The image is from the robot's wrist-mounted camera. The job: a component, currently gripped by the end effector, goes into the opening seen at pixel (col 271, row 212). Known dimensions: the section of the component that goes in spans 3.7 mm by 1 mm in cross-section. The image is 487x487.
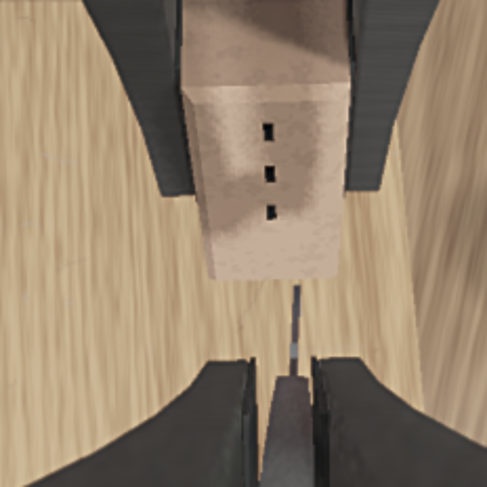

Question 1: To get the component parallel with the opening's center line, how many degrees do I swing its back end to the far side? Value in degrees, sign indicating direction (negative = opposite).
0

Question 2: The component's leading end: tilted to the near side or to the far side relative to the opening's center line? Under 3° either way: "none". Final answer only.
none

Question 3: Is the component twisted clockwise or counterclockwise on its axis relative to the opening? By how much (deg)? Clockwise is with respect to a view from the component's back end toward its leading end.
Hard to tell from this view: somewhere between 4° clockwise and 30° counterclockwise. I'd look again from closer, or from another side.

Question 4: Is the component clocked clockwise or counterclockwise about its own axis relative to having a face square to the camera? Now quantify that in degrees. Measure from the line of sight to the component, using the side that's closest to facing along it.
Unclear from this view: somewhere between 19° clockwise and 14° counterclockwise. I'd look again from closer, or from another side.

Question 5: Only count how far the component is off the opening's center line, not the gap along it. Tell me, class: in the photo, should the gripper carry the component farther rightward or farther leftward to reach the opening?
It should carry it farther leftward.

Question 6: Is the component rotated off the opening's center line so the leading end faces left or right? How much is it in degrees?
4° right

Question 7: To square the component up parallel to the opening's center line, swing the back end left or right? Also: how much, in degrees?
4° right

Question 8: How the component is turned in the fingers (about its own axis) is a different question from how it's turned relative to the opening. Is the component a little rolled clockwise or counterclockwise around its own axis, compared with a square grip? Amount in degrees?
Hard to tell from this view: somewhere between 12° clockwise and 22° counterclockwise. A closer look or another angle would help.

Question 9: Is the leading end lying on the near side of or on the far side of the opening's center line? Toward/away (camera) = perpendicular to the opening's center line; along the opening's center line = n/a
Near side

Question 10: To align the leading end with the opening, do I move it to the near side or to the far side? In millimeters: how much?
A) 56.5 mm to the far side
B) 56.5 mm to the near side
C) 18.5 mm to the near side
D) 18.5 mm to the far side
D
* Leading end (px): [297, 291]
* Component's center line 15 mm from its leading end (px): [292, 402]
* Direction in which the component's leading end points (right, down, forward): [0.06, -0.90, 0.42]
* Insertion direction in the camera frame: [-0.01, -0.90, 0.43]
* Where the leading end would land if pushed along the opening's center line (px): [292, 136]
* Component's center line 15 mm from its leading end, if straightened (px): [300, 401]
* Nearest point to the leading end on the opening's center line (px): [274, 356]
